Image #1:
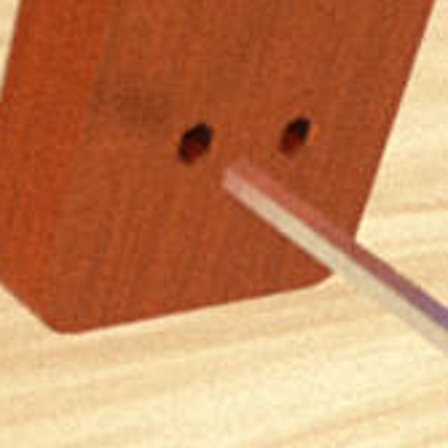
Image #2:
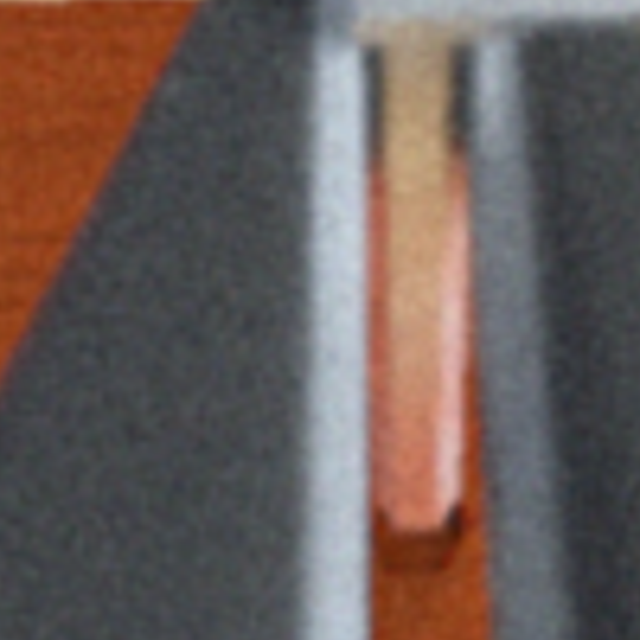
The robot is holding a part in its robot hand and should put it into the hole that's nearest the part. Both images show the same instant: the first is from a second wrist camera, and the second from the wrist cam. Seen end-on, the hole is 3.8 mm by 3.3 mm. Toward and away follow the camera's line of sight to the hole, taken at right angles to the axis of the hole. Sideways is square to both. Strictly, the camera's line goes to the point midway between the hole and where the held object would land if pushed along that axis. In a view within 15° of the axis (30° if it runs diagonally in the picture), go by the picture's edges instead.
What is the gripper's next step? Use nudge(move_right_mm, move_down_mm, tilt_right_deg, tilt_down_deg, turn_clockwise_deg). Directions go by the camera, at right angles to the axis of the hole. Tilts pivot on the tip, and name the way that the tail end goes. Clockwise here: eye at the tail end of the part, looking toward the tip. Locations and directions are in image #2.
nudge(0.0, -0.2, 0, 0, 0)

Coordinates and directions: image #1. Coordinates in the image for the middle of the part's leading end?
(236, 174)

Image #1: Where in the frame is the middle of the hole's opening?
(198, 143)

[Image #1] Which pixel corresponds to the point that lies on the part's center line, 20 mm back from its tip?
(416, 308)

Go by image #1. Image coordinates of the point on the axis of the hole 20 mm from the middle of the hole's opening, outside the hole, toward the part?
(371, 273)

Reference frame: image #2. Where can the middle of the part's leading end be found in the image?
(416, 493)

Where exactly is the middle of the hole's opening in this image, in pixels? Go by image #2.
(416, 521)

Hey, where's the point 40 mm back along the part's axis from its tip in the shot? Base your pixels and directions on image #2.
(415, 104)

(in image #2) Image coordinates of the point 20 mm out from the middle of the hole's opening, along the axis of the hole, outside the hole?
(416, 368)

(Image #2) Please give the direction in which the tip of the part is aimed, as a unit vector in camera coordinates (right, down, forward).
[0.01, 0.46, 0.89]

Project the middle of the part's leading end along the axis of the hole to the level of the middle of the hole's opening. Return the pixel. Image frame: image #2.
(416, 527)

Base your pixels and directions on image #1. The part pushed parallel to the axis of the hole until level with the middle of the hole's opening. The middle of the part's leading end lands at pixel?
(196, 144)
